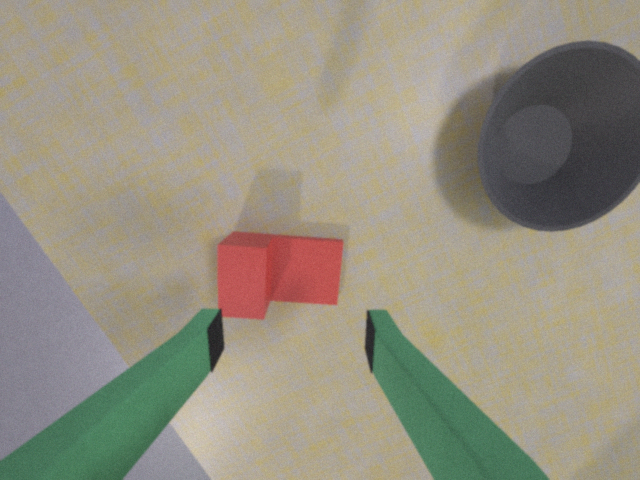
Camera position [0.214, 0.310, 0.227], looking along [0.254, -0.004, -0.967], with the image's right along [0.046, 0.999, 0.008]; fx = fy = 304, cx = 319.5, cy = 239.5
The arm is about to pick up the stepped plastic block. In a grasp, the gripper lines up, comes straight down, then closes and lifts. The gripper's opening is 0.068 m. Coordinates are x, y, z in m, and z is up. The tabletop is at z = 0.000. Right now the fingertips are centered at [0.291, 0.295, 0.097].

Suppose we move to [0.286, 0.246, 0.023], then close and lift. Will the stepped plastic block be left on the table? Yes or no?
No

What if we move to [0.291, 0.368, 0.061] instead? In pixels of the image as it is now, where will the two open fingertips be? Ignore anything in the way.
[365, 290] and [480, 291]

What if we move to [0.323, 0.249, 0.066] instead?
[168, 351] and [281, 352]
